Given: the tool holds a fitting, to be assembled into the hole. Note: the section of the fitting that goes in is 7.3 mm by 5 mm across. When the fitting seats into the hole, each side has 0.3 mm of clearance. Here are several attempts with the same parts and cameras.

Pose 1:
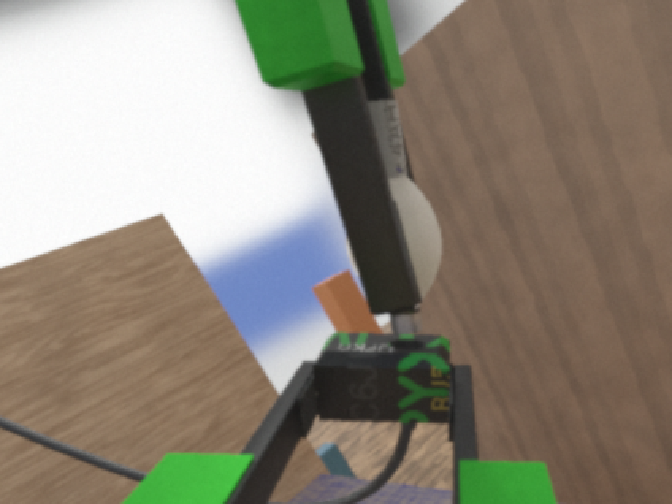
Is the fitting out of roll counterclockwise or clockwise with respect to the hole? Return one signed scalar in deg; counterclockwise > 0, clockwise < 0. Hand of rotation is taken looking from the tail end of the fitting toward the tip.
-4
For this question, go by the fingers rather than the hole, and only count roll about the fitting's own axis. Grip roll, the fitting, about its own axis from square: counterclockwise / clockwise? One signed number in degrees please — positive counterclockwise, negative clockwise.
3
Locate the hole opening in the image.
(407, 343)
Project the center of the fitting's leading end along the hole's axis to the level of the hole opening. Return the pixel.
(407, 343)

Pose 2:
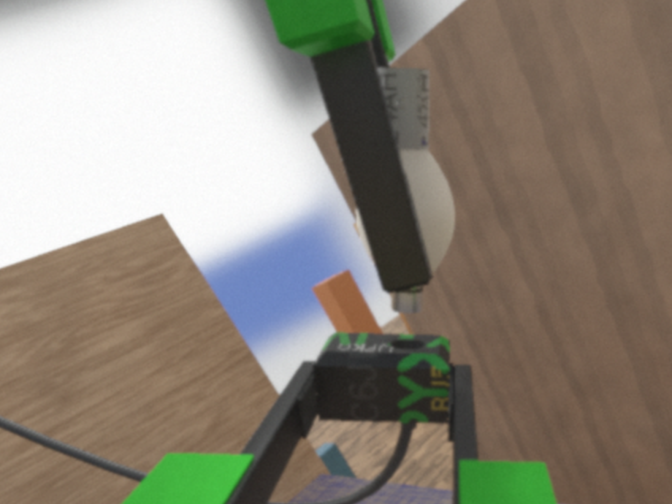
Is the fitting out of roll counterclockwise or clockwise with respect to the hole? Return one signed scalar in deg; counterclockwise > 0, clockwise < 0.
0
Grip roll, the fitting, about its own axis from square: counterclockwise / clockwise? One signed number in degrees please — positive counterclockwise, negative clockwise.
0
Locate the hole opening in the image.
(407, 343)
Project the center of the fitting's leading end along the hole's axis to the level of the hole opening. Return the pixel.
(407, 343)

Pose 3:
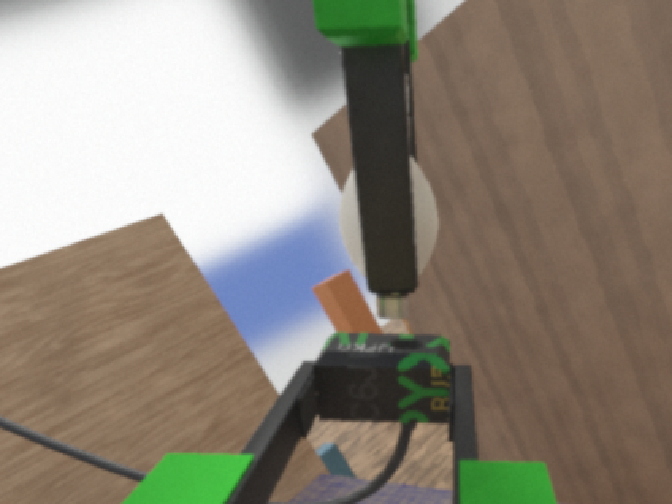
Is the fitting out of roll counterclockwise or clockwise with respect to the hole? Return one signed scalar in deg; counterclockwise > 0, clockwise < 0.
1
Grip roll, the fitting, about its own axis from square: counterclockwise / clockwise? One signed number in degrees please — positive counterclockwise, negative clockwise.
0
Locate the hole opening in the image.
(407, 343)
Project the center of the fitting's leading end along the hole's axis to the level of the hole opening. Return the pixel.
(393, 347)

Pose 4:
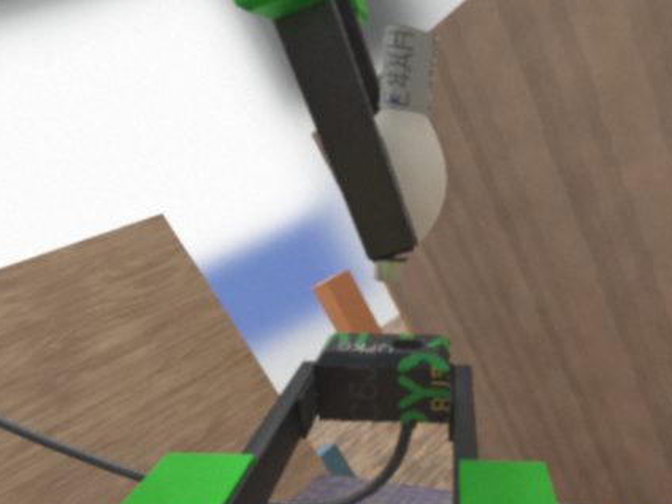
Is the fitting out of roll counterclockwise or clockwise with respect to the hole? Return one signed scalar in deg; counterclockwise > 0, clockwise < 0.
25
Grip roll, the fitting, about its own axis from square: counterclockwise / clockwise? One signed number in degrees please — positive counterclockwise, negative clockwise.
25
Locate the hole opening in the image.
(407, 343)
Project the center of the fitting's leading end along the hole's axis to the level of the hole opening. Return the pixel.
(391, 342)

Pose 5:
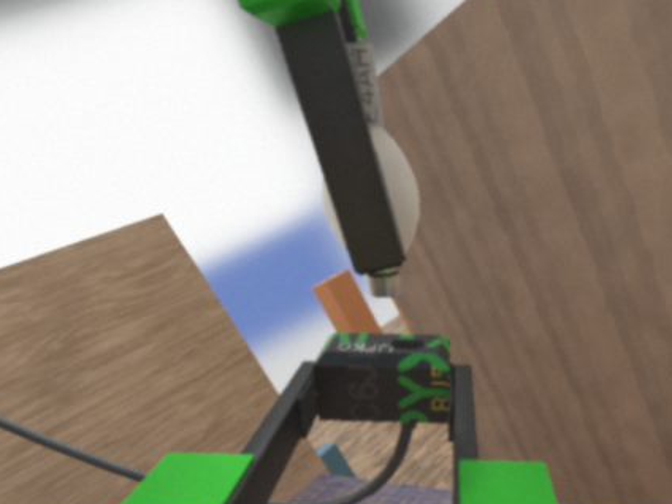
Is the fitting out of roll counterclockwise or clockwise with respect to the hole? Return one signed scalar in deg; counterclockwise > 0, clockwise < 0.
-19
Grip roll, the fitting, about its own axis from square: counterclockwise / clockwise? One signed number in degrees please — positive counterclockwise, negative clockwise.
-21
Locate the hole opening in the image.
(407, 343)
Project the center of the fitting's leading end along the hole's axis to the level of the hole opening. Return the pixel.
(388, 343)

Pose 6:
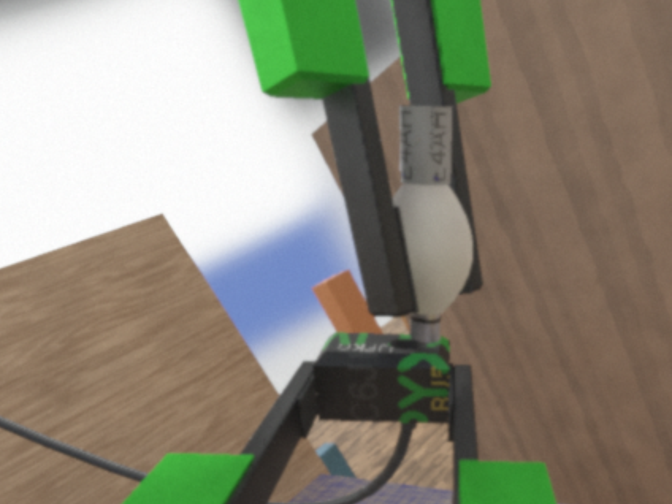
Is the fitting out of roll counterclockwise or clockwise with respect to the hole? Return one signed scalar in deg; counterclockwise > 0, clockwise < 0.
-26
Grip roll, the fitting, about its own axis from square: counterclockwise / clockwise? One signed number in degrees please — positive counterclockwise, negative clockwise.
15
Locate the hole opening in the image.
(407, 343)
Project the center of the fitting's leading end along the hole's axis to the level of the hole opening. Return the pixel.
(425, 348)

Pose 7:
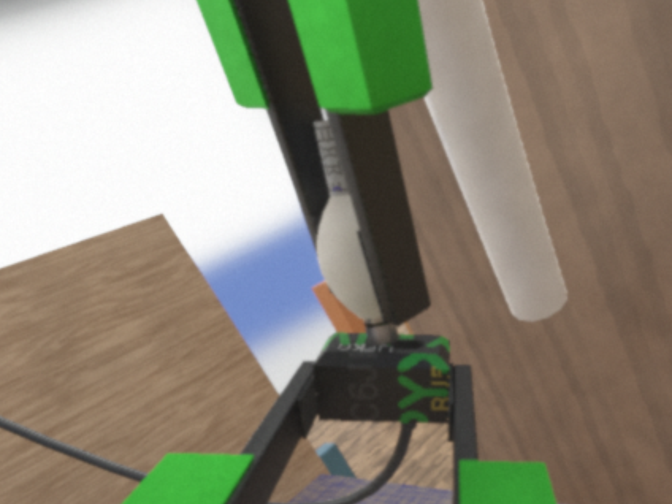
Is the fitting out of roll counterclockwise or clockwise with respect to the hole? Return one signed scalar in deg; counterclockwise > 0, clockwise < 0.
17
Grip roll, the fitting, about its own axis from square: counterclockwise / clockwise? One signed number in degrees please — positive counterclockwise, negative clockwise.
-25
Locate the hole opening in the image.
(407, 343)
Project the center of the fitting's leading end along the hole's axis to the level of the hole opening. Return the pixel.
(383, 342)

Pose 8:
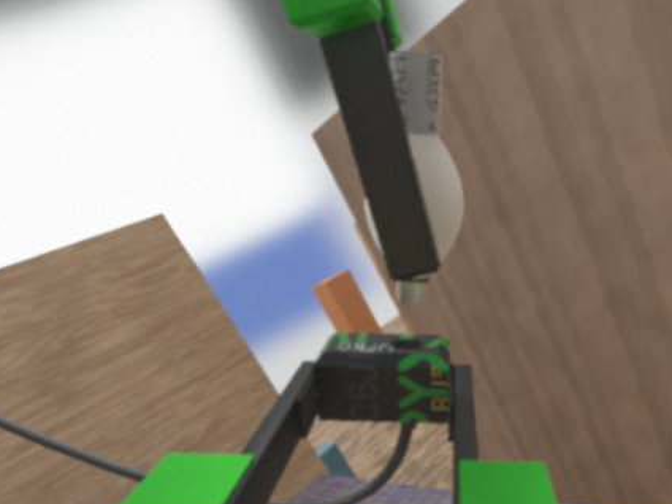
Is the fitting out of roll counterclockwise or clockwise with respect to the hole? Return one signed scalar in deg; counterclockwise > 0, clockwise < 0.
-10
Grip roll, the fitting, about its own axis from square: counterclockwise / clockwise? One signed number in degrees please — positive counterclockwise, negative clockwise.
-10
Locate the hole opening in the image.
(407, 343)
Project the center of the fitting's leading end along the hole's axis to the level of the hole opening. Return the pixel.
(413, 345)
